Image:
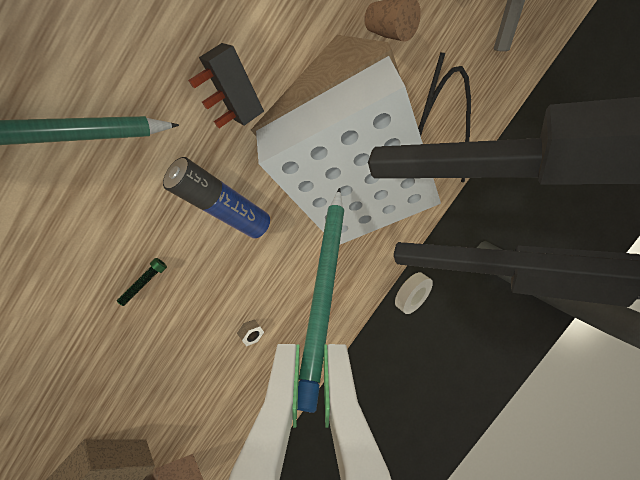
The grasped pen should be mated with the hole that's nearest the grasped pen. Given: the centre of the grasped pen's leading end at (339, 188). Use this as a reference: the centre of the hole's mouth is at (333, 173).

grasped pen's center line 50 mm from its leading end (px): (327, 264)
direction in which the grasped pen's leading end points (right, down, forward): [0.15, -0.87, 0.47]
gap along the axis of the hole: 14.8 mm
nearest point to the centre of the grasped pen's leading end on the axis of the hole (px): (337, 190)
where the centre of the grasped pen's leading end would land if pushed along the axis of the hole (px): (334, 171)
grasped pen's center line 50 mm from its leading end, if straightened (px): (357, 259)
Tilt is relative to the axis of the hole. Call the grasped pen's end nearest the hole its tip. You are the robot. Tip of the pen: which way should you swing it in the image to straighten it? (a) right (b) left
b
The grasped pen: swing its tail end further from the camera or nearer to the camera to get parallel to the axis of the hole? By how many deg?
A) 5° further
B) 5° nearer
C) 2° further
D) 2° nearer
D
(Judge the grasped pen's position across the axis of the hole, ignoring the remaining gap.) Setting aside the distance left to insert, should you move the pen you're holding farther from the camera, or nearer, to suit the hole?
Farther
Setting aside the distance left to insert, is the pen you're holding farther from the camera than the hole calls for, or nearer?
Nearer
